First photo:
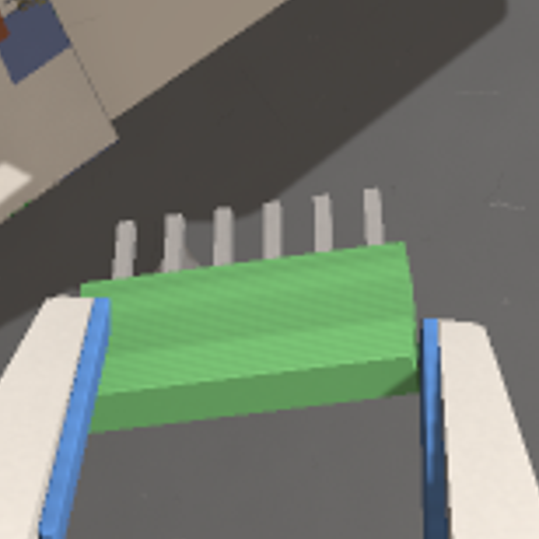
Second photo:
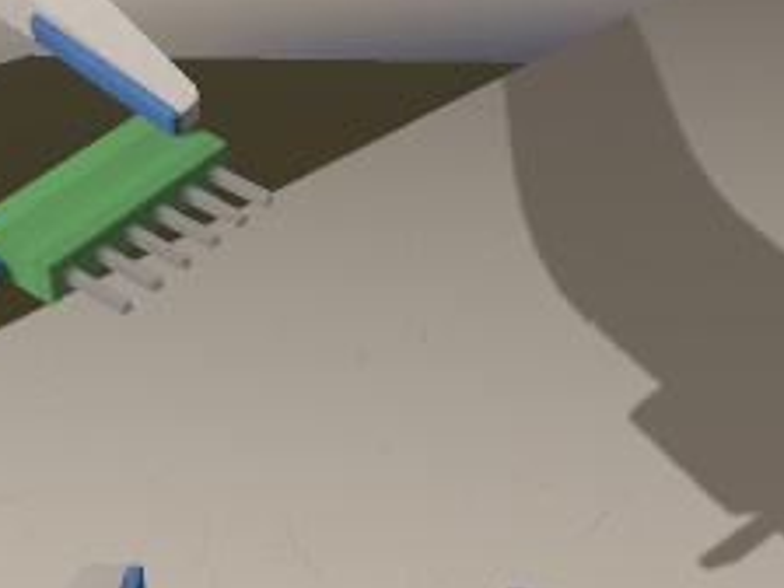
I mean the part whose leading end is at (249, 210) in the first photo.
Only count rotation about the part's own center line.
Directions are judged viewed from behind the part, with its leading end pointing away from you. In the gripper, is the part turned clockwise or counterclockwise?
Counterclockwise
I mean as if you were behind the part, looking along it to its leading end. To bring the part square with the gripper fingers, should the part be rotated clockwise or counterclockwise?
Clockwise
